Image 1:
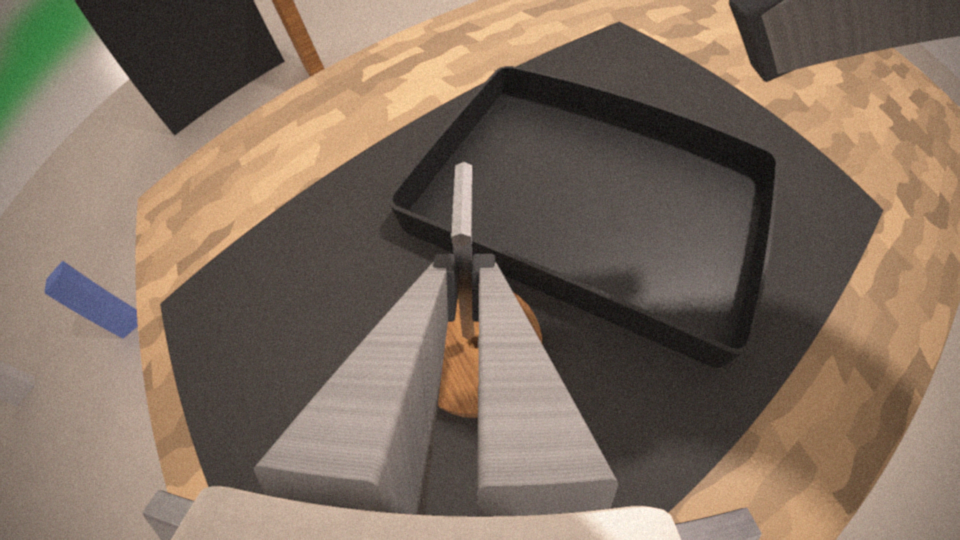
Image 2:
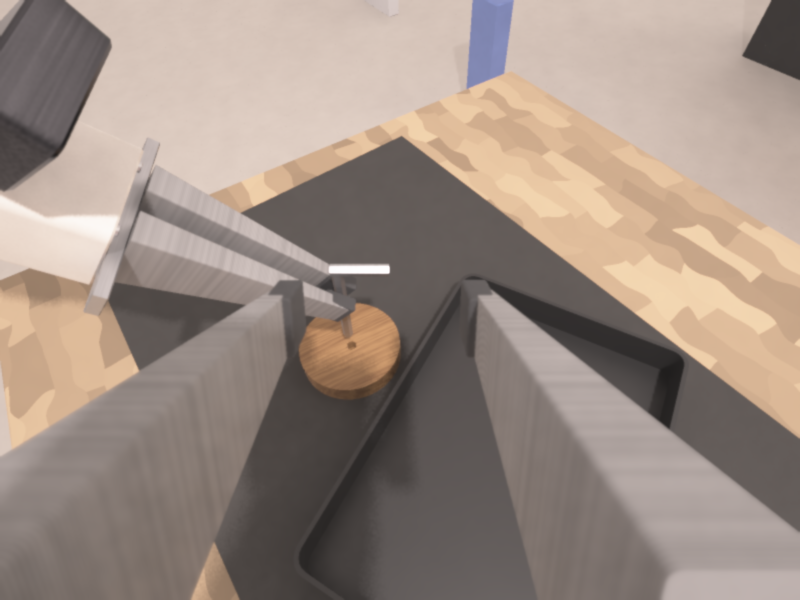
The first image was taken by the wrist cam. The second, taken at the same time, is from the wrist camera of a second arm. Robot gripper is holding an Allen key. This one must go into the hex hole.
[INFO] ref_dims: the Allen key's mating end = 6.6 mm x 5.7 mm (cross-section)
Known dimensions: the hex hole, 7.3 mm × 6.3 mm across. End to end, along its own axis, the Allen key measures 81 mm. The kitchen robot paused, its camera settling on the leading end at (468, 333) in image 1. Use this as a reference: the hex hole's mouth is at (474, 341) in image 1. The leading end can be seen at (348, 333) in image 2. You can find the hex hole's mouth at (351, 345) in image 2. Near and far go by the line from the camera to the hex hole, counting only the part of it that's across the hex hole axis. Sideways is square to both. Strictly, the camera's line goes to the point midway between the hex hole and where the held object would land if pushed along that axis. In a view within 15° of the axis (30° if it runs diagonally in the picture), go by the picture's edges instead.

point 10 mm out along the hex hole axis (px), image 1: (470, 335)
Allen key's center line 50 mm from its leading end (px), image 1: (464, 278)
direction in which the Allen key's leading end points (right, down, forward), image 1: [0.00, 0.53, 0.85]
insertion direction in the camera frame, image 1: [0.13, 0.47, 0.87]
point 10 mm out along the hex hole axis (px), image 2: (349, 337)
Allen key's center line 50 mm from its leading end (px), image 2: (341, 296)
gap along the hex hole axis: 13.4 mm
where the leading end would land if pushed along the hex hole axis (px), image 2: (350, 344)
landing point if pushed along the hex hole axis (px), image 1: (472, 342)

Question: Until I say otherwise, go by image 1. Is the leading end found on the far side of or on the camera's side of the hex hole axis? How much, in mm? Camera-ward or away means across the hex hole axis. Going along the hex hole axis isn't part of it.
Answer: 0.0 mm

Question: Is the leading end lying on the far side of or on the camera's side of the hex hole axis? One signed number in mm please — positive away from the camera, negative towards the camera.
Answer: 0.0

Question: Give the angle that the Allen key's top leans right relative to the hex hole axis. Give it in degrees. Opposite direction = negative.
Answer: 8

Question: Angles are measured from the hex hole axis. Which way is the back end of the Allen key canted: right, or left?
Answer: It's canted right.

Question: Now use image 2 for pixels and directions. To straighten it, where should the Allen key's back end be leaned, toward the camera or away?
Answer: It should be leaned away from the camera.

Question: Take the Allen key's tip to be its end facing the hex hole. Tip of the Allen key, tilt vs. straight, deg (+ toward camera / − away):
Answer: -8°
